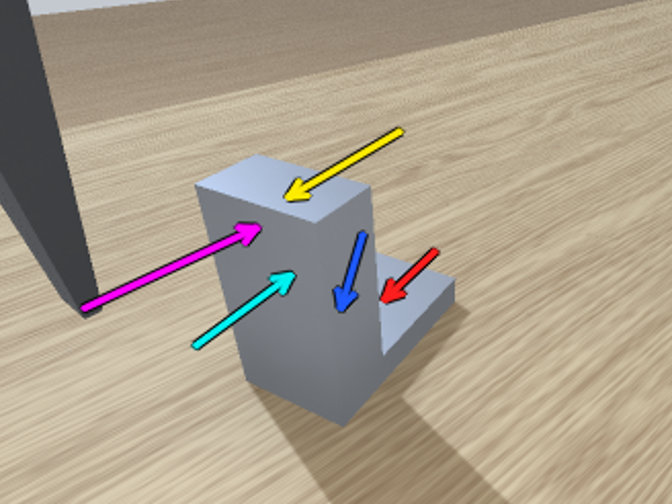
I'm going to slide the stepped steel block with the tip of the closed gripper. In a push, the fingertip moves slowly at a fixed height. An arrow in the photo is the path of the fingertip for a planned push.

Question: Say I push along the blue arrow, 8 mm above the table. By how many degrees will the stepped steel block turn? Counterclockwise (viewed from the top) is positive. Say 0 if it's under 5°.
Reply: -25
